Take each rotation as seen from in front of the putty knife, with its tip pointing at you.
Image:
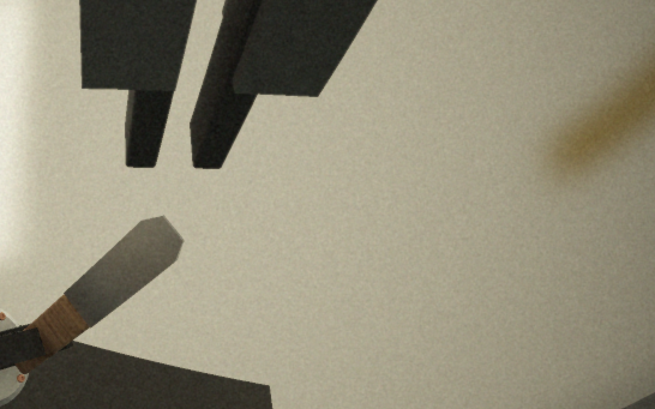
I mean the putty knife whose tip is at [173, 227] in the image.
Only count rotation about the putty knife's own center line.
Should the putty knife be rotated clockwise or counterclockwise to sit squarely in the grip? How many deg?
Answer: Clockwise, 15°
